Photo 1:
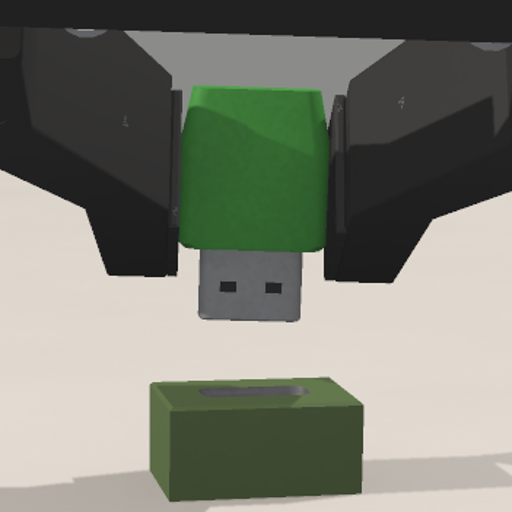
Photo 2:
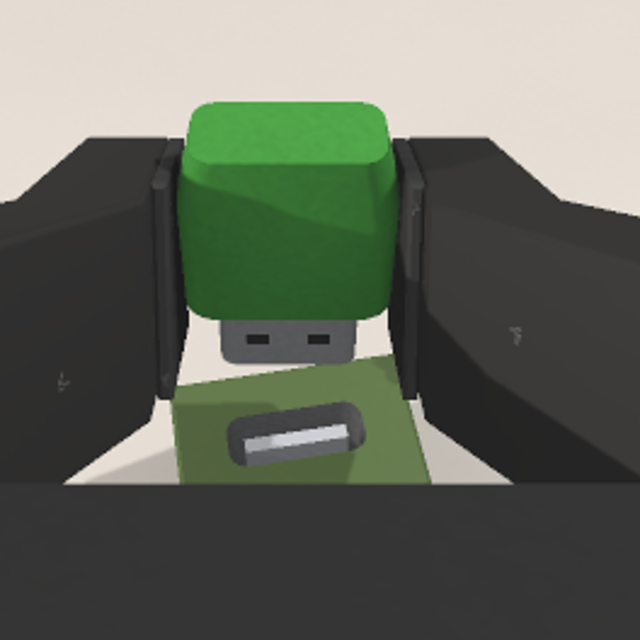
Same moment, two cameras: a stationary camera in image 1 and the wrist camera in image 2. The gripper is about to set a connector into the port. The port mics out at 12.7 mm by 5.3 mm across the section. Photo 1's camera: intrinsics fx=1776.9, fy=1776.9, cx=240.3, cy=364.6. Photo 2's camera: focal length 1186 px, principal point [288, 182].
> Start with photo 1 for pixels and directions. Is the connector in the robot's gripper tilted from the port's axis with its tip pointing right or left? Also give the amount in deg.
Left, 1 degree

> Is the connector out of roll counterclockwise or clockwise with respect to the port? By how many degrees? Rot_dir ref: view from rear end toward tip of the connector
Clockwise, 9 degrees

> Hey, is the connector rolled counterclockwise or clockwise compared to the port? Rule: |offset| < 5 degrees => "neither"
Clockwise

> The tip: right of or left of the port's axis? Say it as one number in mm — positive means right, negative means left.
-1

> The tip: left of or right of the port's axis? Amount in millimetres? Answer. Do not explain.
Left, 1 mm

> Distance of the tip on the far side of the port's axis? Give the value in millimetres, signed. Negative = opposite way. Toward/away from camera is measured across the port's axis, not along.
4

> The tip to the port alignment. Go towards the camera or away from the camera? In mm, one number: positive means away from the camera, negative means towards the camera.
-4

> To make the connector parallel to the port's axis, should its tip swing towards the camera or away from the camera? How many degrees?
Towards, 1 degree

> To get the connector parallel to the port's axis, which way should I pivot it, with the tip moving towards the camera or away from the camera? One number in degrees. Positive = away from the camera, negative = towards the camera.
-1

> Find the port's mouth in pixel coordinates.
[254, 391]

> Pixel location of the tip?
[248, 318]

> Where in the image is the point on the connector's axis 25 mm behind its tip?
[256, 103]

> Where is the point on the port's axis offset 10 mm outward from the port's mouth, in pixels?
[255, 306]

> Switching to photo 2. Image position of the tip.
[288, 344]

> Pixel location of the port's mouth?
[296, 433]

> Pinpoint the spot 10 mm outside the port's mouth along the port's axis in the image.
[294, 370]

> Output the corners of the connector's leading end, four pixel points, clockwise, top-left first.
[222, 324], [353, 324], [355, 366], [220, 366]

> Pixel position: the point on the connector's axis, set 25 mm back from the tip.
[288, 148]

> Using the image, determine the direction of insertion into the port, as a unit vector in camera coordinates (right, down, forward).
[0.02, 0.69, 0.72]

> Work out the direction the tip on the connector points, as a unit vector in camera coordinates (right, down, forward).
[0.00, 0.69, 0.73]

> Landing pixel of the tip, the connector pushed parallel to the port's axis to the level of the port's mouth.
[289, 394]

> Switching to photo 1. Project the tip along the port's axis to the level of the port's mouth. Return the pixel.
[247, 384]

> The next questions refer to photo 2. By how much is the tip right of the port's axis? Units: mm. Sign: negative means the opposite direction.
0

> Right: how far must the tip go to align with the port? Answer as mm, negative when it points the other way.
0
